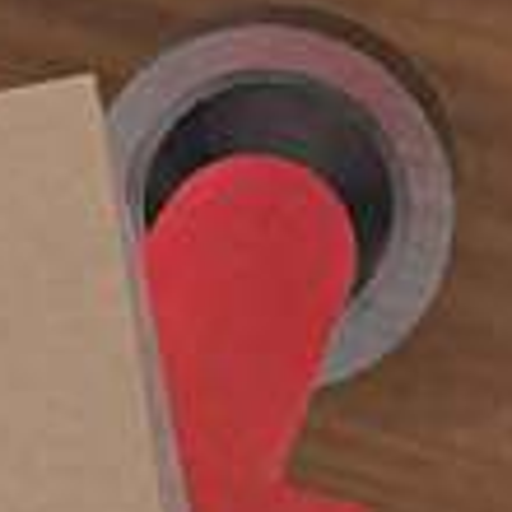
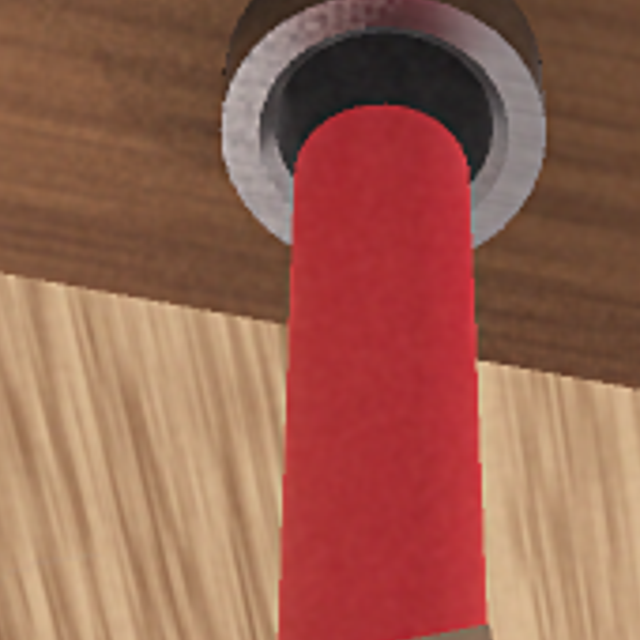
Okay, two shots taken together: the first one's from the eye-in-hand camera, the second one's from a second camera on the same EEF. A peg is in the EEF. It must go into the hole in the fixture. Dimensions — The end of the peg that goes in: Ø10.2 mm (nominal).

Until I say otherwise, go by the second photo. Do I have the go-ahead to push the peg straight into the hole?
Yes. It's lined up and straight, so push it straight in.
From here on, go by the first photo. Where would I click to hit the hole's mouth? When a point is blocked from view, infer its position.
(266, 210)
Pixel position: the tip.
(255, 254)
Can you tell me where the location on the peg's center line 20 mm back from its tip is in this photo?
(209, 347)
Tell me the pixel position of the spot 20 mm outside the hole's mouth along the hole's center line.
(223, 296)
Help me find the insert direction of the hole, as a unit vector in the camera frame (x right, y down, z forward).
[0.08, -0.11, 0.99]
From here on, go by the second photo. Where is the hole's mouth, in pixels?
(384, 135)
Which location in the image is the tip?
(382, 179)
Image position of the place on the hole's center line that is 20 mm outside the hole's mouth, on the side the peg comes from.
(384, 321)
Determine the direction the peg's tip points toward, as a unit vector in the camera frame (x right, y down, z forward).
[-0.08, -0.57, 0.81]
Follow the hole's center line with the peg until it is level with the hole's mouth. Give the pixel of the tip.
(381, 123)
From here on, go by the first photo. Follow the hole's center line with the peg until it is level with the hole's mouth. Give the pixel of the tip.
(268, 227)
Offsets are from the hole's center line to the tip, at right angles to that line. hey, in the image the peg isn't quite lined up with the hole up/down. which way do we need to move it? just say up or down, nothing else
up
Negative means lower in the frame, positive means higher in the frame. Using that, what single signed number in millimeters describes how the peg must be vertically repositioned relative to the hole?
+1 mm
